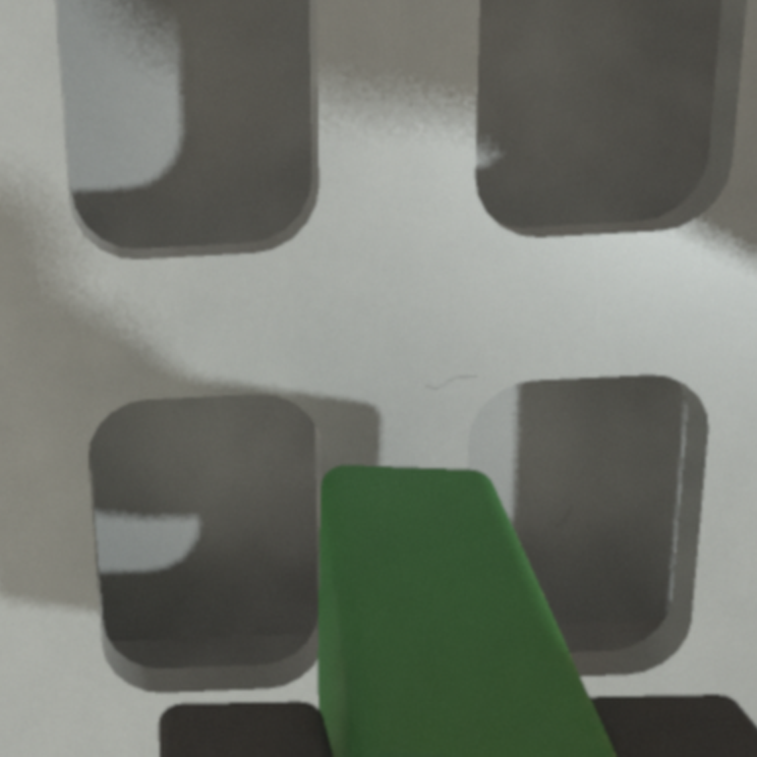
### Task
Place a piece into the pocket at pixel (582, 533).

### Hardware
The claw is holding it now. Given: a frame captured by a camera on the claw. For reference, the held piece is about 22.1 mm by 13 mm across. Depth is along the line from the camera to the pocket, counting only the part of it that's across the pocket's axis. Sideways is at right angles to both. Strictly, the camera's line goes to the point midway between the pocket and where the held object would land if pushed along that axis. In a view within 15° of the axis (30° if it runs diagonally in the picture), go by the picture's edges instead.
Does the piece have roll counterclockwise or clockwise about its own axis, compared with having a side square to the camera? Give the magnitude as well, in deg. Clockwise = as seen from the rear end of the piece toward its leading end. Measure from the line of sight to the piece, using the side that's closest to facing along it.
13° clockwise
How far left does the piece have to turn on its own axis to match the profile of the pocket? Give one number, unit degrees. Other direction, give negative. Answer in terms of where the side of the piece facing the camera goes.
+1
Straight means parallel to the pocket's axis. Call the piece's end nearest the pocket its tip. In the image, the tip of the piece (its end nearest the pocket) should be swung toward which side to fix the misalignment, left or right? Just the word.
left
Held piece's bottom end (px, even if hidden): (401, 587)
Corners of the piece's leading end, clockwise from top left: (331, 469), (481, 474), (468, 701), (327, 691)
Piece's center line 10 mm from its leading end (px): (420, 671)
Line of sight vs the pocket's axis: 38°
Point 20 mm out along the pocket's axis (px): (710, 691)
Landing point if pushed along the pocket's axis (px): (376, 531)
